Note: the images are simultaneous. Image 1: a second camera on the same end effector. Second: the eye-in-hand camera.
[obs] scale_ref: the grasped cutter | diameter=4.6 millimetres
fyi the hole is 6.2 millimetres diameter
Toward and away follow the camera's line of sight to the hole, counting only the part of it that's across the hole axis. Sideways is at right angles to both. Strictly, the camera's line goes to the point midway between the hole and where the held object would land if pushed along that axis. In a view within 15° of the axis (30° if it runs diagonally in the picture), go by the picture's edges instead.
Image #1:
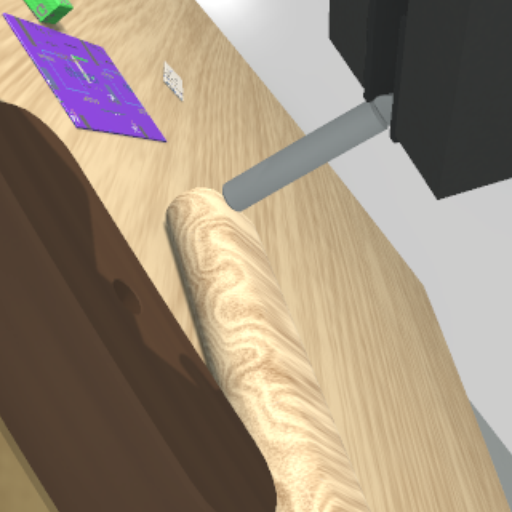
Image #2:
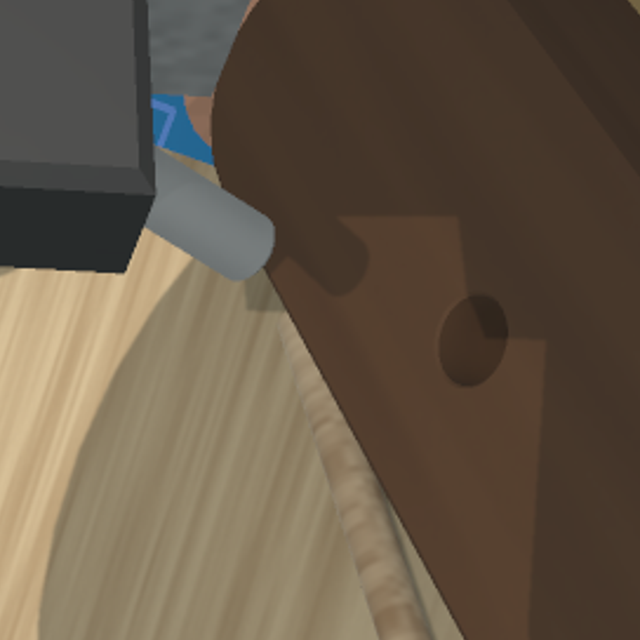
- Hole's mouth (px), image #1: (128, 296)
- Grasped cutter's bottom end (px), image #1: (230, 199)
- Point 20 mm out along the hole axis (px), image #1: (233, 217)
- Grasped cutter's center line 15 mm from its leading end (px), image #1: (320, 146)
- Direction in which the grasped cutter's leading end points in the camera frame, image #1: [-0.82, 0.40, 0.40]
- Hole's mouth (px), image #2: (470, 339)
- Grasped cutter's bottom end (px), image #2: (252, 251)
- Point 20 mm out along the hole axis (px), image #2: (242, 262)
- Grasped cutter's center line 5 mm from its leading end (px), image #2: (195, 215)
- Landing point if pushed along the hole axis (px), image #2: (502, 335)
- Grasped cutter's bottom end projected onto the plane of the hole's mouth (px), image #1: (115, 286)
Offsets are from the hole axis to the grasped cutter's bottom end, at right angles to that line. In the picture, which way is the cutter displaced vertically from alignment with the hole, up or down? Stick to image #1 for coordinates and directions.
Up
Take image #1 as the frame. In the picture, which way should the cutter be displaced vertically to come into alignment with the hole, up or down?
Down
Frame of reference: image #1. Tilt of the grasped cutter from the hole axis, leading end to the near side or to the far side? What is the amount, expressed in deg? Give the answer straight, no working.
9.8° to the far side
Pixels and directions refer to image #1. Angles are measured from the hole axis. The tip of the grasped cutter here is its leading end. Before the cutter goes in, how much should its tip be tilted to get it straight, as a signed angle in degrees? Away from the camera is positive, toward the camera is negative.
-9.8°
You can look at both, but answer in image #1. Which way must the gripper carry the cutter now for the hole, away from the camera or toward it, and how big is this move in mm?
Away from the camera, 1.7 mm.
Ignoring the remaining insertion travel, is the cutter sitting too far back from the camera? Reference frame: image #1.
No.
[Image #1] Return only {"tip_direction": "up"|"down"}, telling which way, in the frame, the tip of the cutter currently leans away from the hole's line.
{"tip_direction": "up"}
